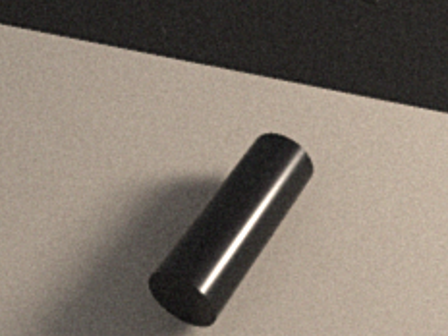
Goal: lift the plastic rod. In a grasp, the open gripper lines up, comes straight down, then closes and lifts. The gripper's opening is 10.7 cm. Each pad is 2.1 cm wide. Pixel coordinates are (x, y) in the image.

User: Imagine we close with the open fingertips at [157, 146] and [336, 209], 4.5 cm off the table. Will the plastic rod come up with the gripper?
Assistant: No.
